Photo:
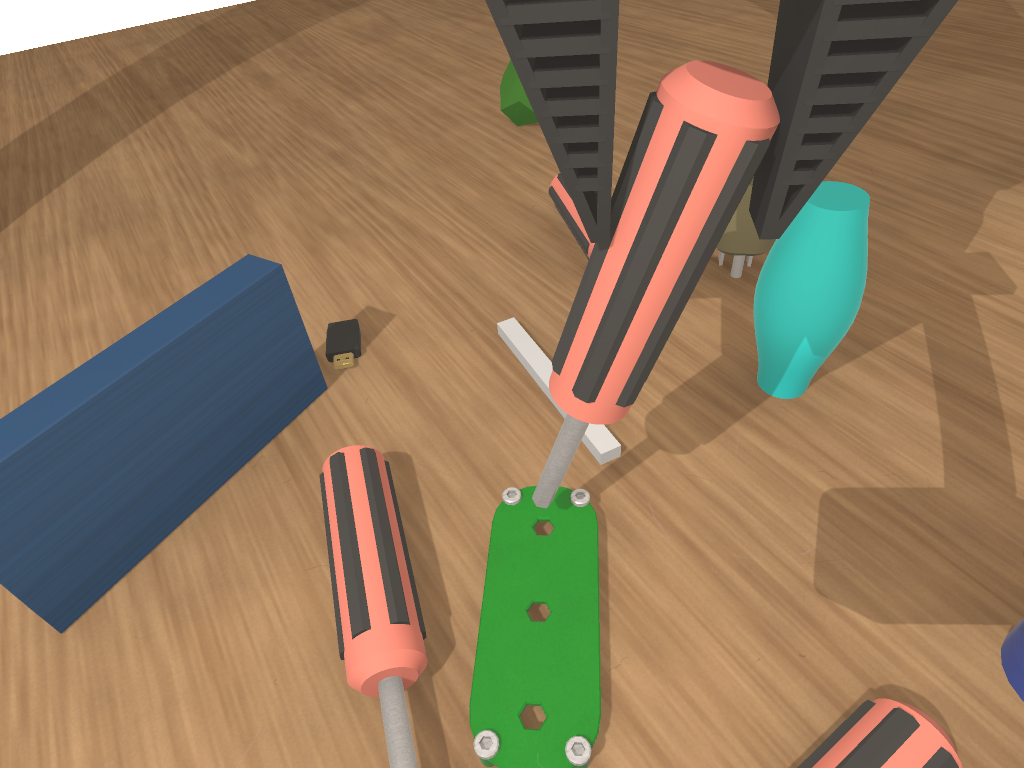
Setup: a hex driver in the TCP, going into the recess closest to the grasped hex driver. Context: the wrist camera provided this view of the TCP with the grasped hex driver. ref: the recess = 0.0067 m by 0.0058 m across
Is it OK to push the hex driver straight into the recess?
No. Swing the hex driver's top 16.7 degrees left and 2.9 degrees farther from the camera, pivoting on its tip. Then slide it straight in.
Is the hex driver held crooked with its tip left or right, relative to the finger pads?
left
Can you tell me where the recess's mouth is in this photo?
(543, 526)
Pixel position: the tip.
(541, 500)
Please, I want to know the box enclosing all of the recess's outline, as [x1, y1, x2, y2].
[533, 518, 553, 534]
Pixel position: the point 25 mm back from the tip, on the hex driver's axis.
(564, 448)
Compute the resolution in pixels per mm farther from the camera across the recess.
2.8
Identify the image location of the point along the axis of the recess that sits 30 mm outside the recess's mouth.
(539, 463)
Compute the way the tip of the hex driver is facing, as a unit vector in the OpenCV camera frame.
[-0.21, 0.68, 0.70]
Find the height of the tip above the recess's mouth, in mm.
13.3
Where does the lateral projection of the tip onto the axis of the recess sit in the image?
(541, 500)
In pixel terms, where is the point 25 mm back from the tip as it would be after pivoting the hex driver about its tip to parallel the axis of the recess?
(537, 444)
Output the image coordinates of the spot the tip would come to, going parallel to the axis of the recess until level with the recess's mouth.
(543, 526)
